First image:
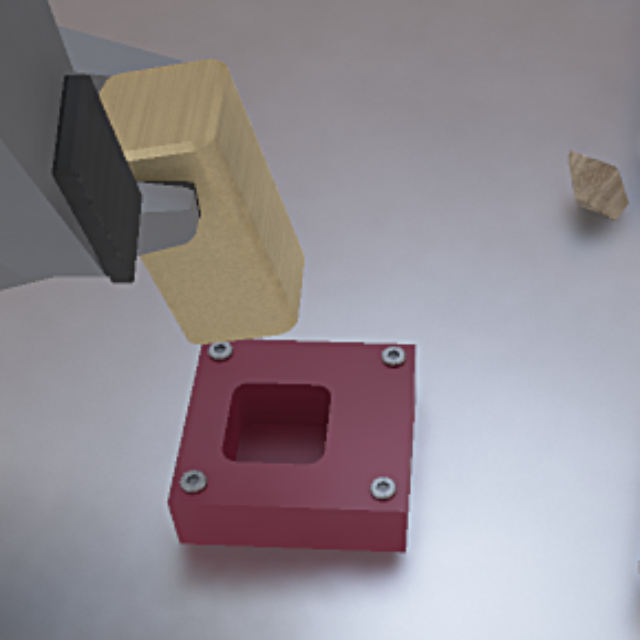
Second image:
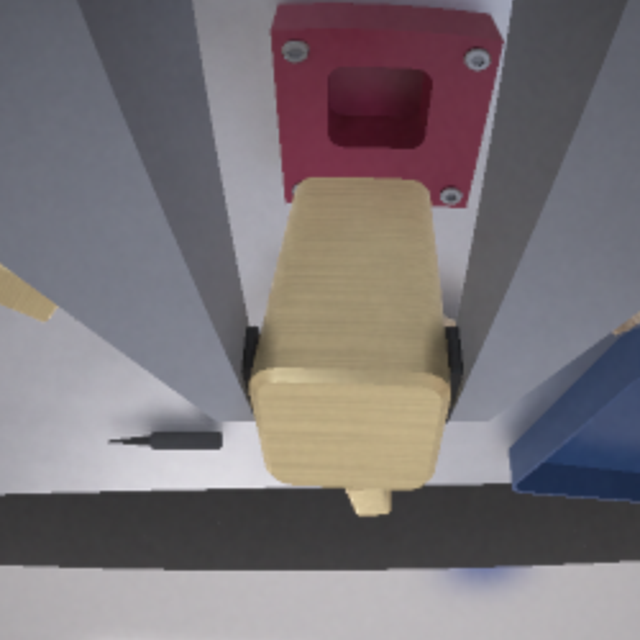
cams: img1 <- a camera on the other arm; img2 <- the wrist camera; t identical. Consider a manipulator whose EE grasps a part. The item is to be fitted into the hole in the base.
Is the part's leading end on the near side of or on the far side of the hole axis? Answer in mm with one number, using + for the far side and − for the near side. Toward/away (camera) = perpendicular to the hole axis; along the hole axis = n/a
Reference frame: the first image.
-4
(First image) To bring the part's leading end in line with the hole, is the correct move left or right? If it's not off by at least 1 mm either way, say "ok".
right
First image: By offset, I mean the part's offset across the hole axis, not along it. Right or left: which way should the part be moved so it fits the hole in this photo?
right
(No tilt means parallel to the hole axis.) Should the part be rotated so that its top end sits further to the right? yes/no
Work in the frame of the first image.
yes
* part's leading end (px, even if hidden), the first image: (247, 298)
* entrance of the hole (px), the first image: (277, 422)
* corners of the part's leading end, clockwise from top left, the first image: (204, 267), (302, 254), (293, 332), (191, 345)
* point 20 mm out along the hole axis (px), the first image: (268, 368)
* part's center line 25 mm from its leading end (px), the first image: (205, 212)
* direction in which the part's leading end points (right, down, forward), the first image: [0.20, 0.57, 0.80]
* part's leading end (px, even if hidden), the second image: (361, 230)
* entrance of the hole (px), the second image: (378, 109)
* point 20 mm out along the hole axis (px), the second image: (381, 153)
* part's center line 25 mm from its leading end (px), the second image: (356, 312)
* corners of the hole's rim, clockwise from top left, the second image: (327, 66), (434, 70), (423, 150), (327, 147)
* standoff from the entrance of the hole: 47 mm
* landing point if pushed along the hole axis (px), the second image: (359, 105)
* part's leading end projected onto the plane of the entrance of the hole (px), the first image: (271, 436)
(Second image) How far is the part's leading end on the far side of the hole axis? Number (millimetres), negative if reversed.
-1
